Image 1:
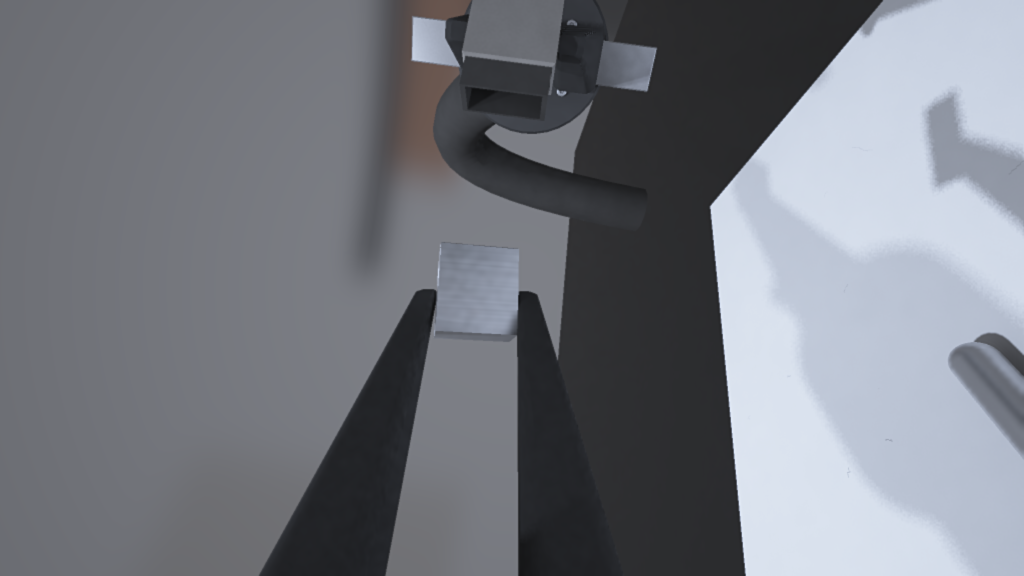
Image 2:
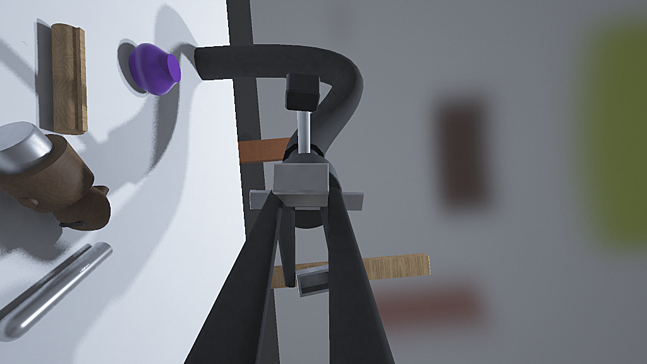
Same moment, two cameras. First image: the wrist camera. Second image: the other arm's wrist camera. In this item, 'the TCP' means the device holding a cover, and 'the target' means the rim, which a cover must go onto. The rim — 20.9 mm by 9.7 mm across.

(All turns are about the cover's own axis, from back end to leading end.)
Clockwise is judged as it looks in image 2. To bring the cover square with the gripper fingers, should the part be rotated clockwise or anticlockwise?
clockwise
